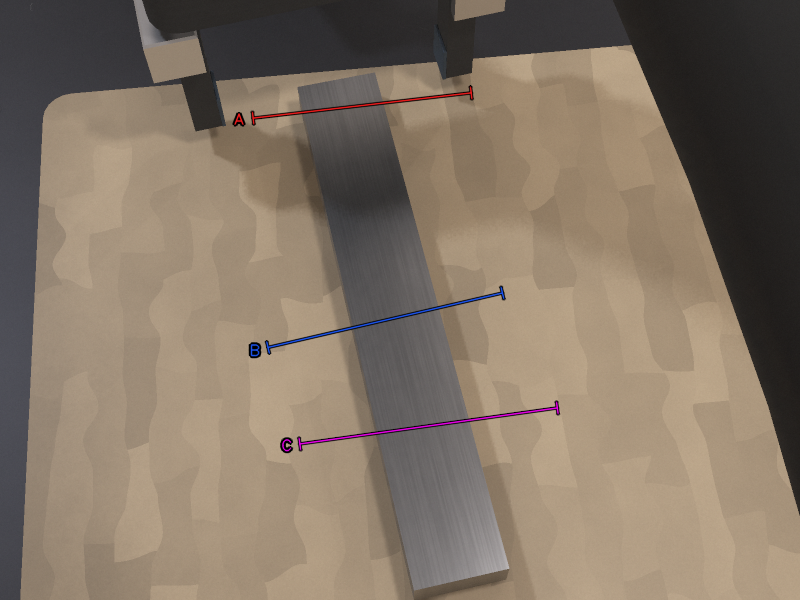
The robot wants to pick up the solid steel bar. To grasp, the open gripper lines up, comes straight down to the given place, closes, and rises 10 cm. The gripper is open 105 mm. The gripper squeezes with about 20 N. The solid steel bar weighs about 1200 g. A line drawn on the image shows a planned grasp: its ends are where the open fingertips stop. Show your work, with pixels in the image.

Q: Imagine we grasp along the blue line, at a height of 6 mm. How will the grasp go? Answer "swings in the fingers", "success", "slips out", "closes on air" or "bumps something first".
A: Open fingertips: [268, 347] and [502, 292]
Way in: clear.
The fingers overlap it by 12 mm from their tips.
Width at the pads: 37 mm
Once gripped, the pads press on it head-on.
Weight: about 1200 g
Center of mass: [392, 311], 2 mm horizontally from the middle of where it's gripped
The pads can hold that.
Answer: success
